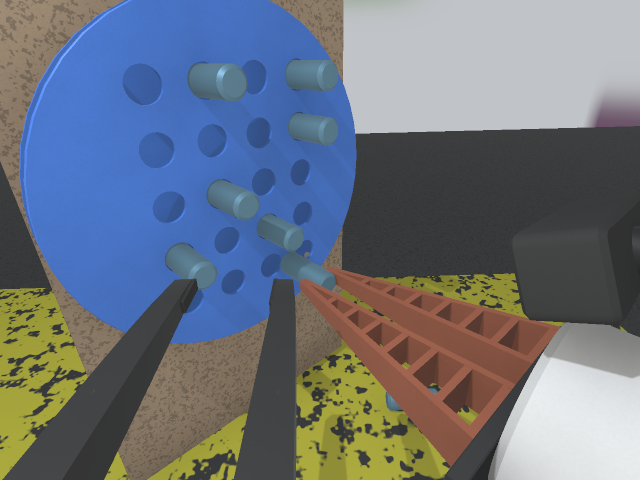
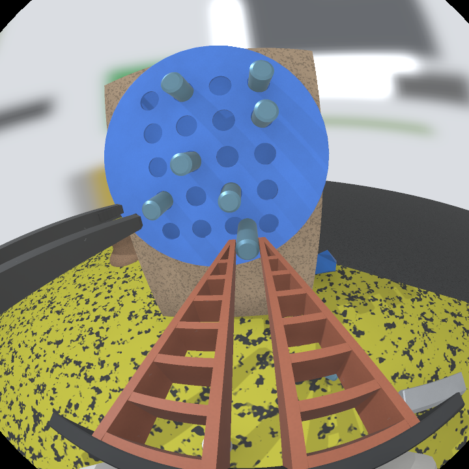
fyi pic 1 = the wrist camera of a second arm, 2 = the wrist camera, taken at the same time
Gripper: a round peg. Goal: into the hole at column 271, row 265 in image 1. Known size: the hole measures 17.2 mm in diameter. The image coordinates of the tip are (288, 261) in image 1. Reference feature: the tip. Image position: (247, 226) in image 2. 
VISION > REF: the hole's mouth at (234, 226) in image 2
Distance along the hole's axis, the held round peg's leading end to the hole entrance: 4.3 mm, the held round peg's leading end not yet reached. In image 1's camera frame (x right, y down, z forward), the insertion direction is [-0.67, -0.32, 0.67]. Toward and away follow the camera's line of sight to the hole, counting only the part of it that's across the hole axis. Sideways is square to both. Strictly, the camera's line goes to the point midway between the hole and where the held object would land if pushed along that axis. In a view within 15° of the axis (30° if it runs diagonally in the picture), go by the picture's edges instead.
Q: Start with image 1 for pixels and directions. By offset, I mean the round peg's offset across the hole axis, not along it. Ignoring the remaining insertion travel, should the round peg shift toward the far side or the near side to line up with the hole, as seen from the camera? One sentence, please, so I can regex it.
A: It should shift toward the near side.

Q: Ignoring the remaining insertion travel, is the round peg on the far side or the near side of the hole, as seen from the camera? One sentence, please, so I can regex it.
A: It is on the far side.

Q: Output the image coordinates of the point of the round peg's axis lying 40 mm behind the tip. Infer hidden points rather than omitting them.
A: (327, 284)

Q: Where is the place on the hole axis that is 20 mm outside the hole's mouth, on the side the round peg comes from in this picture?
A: (290, 277)

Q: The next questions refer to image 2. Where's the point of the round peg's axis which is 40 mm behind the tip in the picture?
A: (247, 250)

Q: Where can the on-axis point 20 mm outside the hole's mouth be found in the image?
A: (234, 236)

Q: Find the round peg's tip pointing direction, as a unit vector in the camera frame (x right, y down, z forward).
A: [0.04, -0.41, 0.91]

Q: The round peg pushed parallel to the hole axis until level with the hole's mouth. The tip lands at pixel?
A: (247, 224)

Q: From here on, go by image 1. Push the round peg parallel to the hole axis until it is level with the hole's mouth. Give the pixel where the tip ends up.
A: (284, 259)
